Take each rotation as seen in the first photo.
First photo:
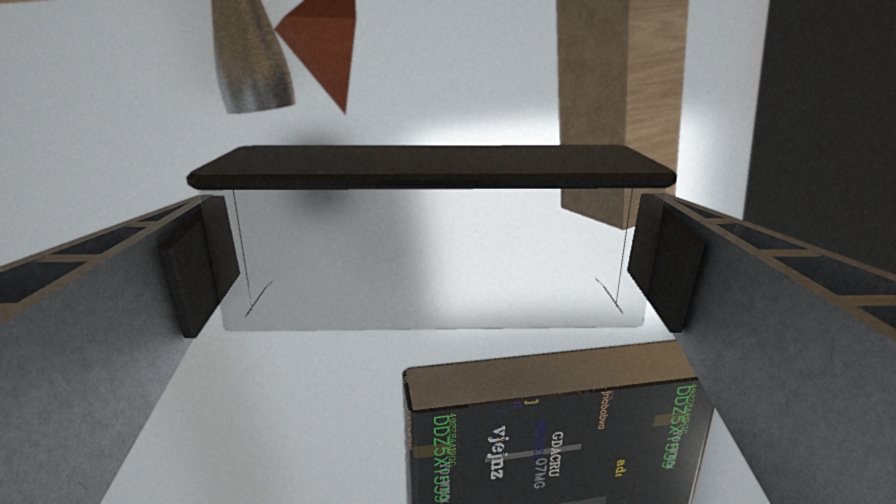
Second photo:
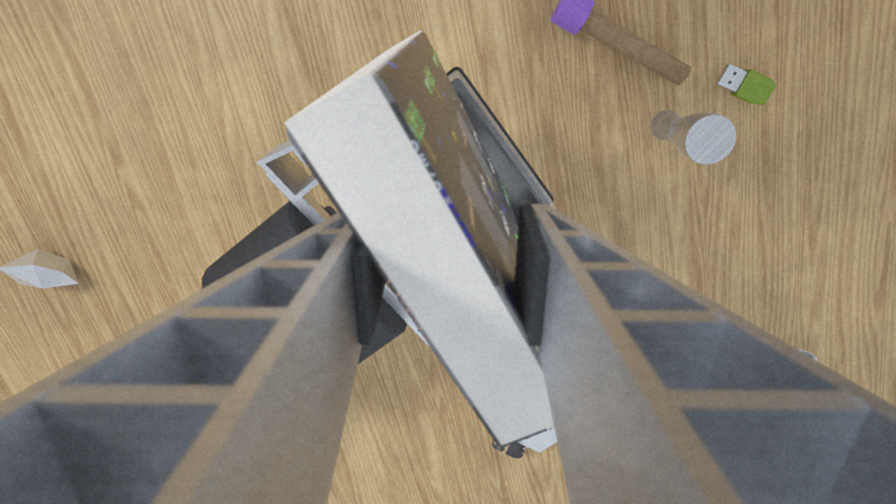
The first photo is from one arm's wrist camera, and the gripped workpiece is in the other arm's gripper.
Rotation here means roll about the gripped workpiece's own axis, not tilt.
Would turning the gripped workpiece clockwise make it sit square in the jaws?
no
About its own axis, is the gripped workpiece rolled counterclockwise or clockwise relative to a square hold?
clockwise
